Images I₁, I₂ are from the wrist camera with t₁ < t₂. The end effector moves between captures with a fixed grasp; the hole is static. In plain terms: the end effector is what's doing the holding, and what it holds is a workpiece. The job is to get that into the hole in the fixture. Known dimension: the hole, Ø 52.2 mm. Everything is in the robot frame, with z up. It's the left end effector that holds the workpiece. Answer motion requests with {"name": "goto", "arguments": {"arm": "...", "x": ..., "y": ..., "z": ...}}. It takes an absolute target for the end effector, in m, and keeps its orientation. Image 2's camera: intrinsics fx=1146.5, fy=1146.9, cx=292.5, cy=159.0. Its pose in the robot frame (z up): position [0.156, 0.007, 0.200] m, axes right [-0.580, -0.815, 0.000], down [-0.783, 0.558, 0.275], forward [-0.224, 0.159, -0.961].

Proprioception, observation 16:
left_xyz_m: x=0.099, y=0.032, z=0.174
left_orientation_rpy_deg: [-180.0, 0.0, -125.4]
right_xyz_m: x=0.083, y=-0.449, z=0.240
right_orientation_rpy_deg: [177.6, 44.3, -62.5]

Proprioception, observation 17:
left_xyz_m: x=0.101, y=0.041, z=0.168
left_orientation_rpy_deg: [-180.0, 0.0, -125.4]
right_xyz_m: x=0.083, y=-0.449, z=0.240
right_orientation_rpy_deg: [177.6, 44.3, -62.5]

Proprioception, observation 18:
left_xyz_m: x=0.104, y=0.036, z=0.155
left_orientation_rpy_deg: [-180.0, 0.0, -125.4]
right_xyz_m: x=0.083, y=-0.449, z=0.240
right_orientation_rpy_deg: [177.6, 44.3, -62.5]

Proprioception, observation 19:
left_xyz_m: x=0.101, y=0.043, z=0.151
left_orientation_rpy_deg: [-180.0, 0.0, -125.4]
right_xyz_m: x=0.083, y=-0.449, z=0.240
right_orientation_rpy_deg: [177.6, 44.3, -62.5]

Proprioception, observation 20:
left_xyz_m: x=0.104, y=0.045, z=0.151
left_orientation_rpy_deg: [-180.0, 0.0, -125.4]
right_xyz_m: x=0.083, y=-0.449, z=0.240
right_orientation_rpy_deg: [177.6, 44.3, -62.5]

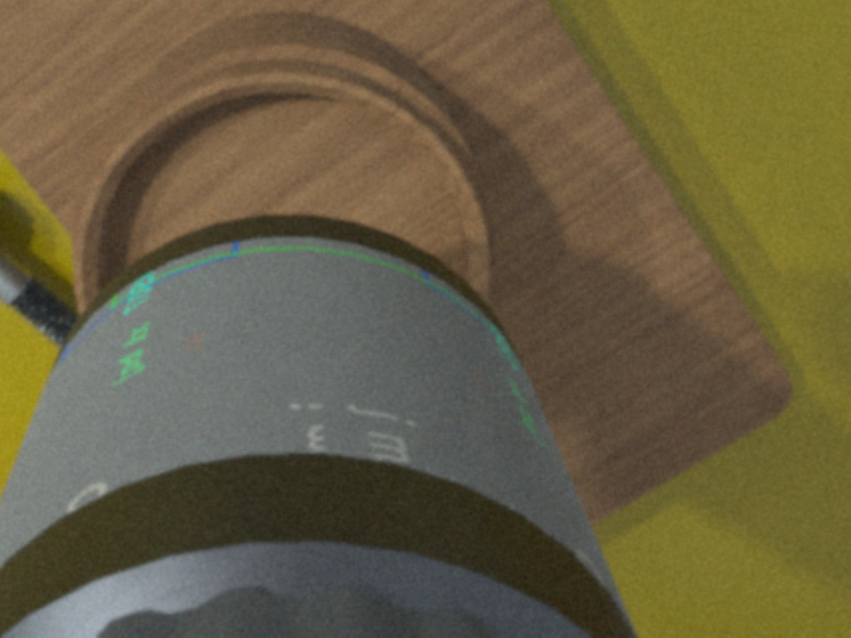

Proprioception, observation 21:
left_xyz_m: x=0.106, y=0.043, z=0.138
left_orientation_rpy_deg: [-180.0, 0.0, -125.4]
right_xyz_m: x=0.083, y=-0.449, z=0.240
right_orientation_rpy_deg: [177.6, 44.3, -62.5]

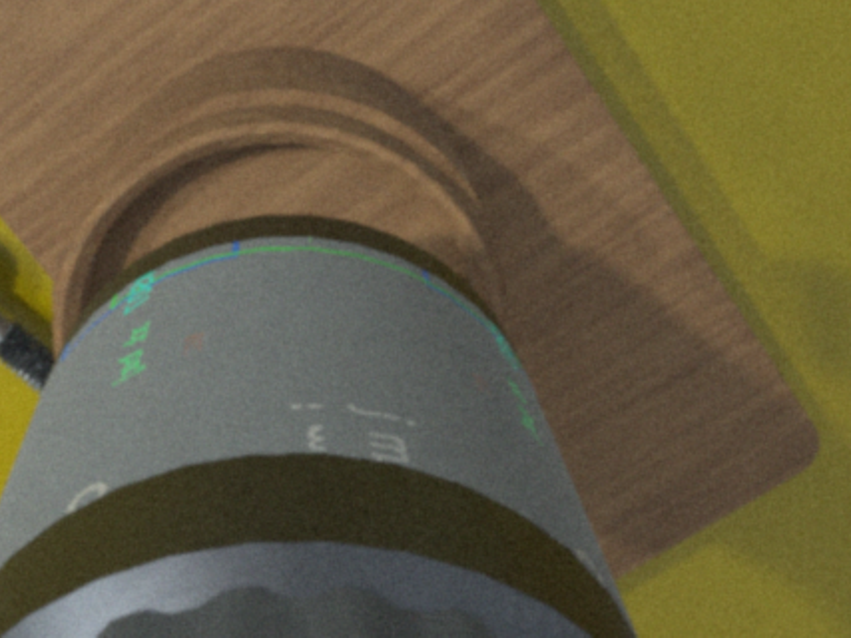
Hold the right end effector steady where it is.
{"name": "goto", "arguments": {"arm": "right", "x": 0.083, "y": -0.449, "z": 0.240}}

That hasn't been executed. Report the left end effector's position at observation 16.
x=0.099, y=0.032, z=0.174
